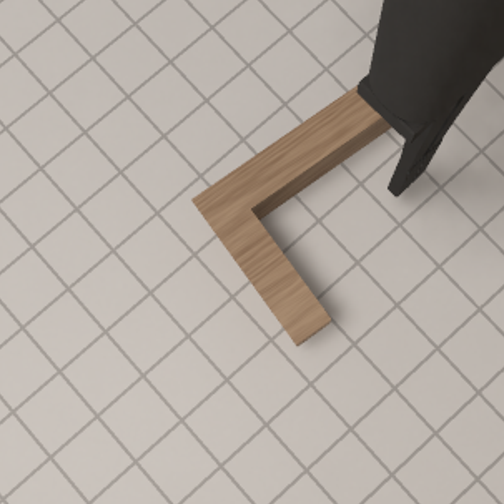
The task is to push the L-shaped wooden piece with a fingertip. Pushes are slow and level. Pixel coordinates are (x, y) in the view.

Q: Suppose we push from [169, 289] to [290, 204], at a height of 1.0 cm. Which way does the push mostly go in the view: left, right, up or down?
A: right

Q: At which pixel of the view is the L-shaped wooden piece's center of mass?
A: [292, 201]

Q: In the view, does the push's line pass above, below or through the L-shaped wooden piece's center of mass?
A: Through it

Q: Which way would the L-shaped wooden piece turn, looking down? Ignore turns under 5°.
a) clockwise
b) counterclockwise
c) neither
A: c
